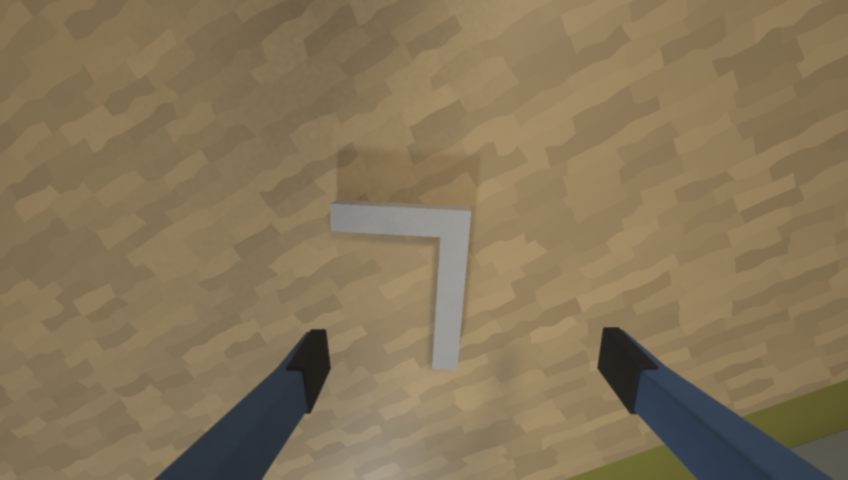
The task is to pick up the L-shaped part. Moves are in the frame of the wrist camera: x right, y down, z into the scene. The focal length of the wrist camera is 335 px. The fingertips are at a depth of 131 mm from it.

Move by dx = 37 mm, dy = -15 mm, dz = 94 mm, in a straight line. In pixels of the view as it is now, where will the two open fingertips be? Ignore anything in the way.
(422, 281) and (580, 280)

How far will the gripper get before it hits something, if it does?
About 90 mm
